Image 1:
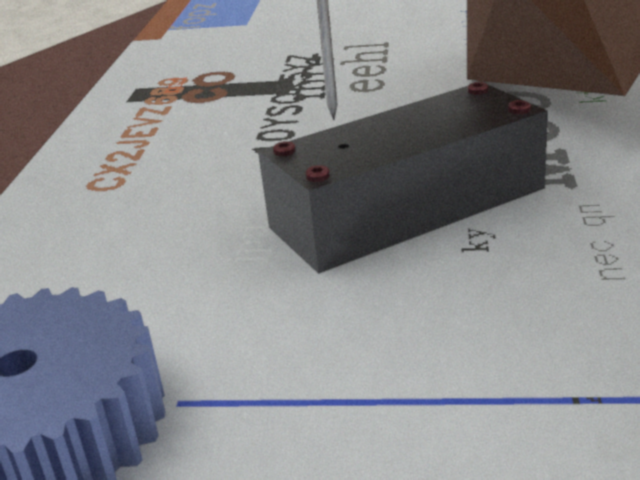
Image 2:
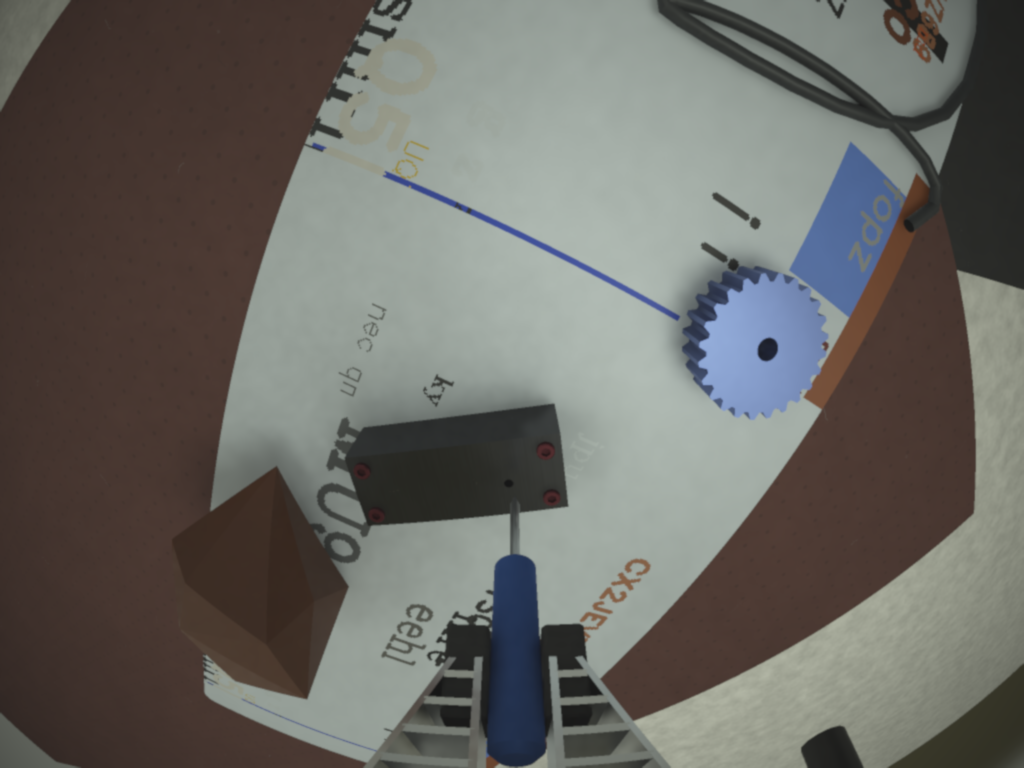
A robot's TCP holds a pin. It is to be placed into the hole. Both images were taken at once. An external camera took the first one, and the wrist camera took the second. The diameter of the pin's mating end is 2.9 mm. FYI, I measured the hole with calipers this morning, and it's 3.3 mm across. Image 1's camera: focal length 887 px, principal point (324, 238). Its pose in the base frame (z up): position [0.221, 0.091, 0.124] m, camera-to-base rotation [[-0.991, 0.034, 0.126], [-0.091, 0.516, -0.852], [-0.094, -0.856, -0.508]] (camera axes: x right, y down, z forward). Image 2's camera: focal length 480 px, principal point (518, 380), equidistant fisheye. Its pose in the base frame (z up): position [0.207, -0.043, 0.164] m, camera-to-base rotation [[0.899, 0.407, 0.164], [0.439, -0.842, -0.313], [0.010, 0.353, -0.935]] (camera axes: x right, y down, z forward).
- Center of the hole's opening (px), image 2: (508, 483)
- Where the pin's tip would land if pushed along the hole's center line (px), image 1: (336, 147)
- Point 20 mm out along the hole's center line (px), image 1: (337, 75)
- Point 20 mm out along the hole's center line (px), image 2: (508, 518)

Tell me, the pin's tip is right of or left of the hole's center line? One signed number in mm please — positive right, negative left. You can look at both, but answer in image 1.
-1.9
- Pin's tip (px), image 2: (514, 496)
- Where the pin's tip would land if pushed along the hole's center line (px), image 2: (514, 483)
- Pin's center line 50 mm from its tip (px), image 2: (515, 609)
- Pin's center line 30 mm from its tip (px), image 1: (323, 7)

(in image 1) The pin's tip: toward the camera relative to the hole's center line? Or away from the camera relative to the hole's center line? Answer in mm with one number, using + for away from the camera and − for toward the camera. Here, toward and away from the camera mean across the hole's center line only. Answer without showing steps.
-0.5
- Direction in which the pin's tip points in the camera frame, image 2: [-0.01, -0.35, 0.94]
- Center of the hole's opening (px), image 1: (343, 146)
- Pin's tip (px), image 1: (333, 120)
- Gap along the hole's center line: 7.9 mm
